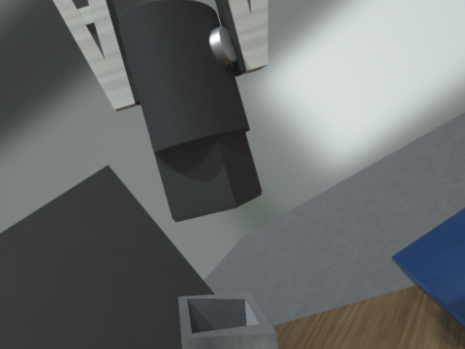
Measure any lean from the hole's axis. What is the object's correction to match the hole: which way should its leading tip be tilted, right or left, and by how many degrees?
Left, 11 degrees

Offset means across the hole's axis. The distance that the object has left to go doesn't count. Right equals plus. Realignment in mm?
-1.9 mm

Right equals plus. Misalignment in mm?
1.9 mm

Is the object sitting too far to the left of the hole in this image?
No
